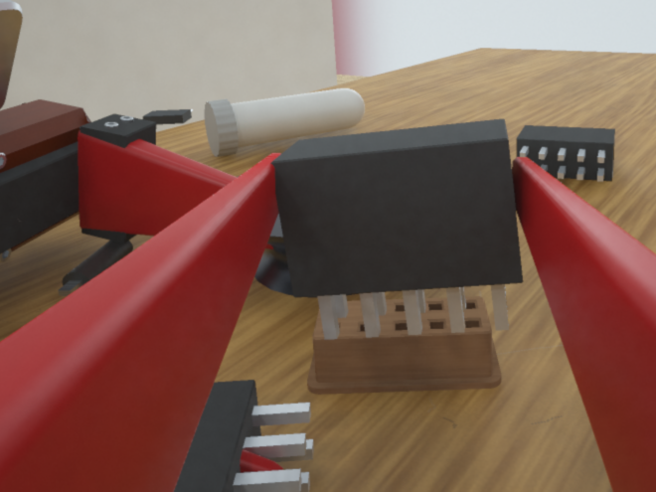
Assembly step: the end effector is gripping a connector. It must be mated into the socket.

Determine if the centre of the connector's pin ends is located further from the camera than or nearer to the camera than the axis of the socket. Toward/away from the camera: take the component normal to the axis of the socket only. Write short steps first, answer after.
Bottom at (417, 320), socket at (401, 315)
Gap along the axis ≈ 12.7 mm
Pushed straight in, it lands at (419, 378)
Its miss has a component of 62.8 px nearer to the camera
Scale that way ≈ 2.69 px/mm
Offset = 62.8 / 2.69 = 23.3 mm
Answer: nearer
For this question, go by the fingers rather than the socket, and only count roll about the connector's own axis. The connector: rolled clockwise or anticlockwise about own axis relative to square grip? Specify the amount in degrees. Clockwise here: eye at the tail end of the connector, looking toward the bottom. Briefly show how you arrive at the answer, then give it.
Across its bottom, its midline runs from (331, 325) to (507, 315)
Square in the fingers, that would run from (329, 331) to (506, 309)
So it's rolled about 7° clockwise
Answer: clockwise, 7°
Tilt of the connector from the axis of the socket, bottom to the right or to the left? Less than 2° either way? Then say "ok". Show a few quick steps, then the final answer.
Bottom at (417, 320)
30 mm back along its center line: (396, 170)
If it were straight, that would be at (411, 171)
The difference has a component of 14.5 px to the left
At about 5.49 px/mm, that's 14.5 / 5.49 = 2.6 mm
Its tail end leans asin(2.6 / 30) = 5° that way, so its bottom points to the right
Answer: right
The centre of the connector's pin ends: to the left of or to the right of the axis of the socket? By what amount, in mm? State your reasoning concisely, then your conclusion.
Bottom at (417, 320), socket at (401, 315)
Gap along the axis ≈ 12.7 mm
Pushed straight in, it lands at (419, 378)
Its miss has a component of 15.2 px to the right
Scale that way ≈ 4.65 px/mm
Offset = 15.2 / 4.65 = 3.3 mm
Answer: right, 3.3 mm
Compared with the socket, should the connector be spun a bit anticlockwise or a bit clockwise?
anticlockwise
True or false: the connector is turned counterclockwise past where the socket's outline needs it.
False
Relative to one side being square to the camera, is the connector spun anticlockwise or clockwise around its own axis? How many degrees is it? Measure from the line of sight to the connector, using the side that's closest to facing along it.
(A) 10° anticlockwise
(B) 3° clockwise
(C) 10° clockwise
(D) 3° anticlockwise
C
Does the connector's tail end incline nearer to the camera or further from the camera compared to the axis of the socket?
further
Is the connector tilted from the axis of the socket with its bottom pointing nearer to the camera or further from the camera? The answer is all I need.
nearer
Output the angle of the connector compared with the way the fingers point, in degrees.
94°
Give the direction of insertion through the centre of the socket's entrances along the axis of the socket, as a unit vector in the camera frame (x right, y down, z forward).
[0.04, 0.97, 0.23]
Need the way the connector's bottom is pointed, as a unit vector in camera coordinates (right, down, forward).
[0.13, 0.97, 0.18]
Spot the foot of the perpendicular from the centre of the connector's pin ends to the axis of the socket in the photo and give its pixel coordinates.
(399, 265)
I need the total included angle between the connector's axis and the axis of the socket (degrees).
6°
